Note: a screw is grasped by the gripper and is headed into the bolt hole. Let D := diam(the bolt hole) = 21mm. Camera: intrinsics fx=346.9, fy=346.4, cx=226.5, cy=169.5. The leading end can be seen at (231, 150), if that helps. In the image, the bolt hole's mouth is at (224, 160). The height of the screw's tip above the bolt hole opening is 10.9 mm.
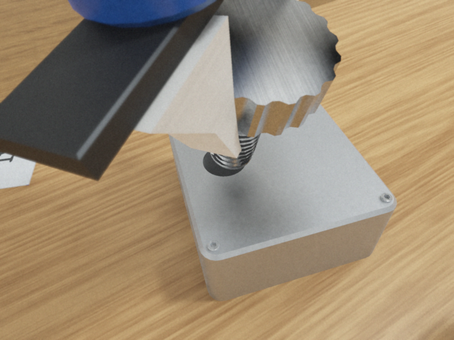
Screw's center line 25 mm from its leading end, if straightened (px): (228, 105)
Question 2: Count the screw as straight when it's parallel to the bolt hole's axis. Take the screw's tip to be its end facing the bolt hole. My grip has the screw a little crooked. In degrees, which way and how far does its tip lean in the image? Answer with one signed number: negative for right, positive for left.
9°
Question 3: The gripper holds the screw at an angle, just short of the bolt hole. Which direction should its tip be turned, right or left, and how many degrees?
Right, 9 degrees
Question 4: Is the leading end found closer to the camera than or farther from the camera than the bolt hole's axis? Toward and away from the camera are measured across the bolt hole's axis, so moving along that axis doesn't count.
Closer
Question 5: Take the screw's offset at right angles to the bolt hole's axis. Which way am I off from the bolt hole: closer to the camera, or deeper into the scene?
Closer to the camera.
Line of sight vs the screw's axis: 32 degrees
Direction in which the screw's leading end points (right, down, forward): [-0.12, 0.46, 0.88]
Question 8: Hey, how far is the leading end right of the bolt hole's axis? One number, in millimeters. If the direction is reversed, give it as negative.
3
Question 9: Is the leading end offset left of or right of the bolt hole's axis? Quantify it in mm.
3 mm right
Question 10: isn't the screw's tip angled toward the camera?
no
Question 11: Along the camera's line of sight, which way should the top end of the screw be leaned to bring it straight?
Away from the camera
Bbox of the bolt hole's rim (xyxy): [202, 145, 246, 176]
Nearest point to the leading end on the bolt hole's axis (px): (223, 143)
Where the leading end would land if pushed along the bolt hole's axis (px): (232, 167)
